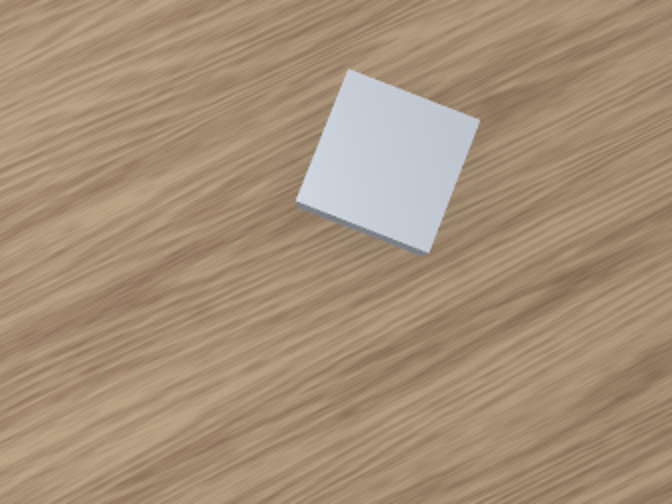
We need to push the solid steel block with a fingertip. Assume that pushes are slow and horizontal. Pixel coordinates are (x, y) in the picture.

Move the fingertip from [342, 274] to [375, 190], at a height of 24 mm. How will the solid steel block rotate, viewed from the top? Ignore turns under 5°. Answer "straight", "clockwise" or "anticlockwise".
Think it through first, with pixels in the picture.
In the picture, it goes mostly up.
The center of mass is at [386, 165].
The push's line passes through the center of mass.
Pushing up, through the center of mass, slides it with almost no turn.
Answer: straight
